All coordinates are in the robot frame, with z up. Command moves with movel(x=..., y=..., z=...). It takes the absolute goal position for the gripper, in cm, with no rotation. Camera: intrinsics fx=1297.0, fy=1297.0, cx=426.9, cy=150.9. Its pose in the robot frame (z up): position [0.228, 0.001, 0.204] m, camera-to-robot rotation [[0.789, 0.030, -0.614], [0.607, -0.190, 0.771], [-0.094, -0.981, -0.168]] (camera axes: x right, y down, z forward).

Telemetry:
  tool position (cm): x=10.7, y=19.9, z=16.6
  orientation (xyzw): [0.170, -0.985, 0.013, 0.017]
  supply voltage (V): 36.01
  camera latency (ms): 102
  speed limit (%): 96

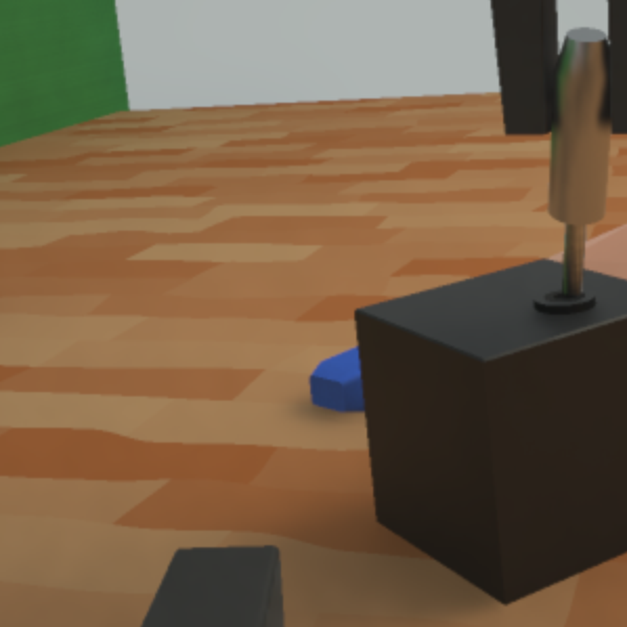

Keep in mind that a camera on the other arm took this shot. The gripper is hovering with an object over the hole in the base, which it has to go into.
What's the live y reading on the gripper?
19.9
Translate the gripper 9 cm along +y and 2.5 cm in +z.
movel(x=10.7, y=28.9, z=19.1)
